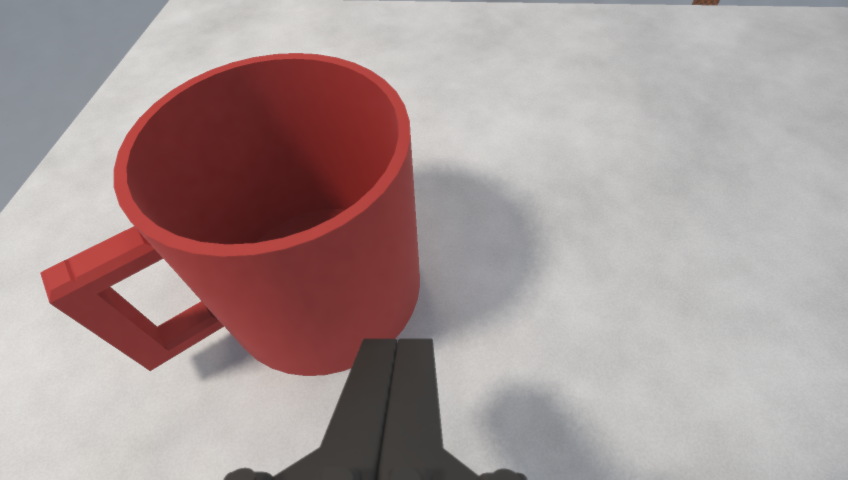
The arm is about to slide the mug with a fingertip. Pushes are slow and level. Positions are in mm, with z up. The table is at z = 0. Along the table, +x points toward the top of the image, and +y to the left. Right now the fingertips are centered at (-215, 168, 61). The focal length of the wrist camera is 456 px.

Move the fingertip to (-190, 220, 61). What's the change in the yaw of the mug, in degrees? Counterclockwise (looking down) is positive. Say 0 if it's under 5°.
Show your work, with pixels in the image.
The push goes from (398, 365) to (226, 285).
In the image, it goes mostly left.
The center of mass is at (292, 242). Projected to the push's height, it's at (273, 200).
The push's line passes below the center of mass.
Pushing left, below the center of mass, turns it clockwise.
Answer: -19
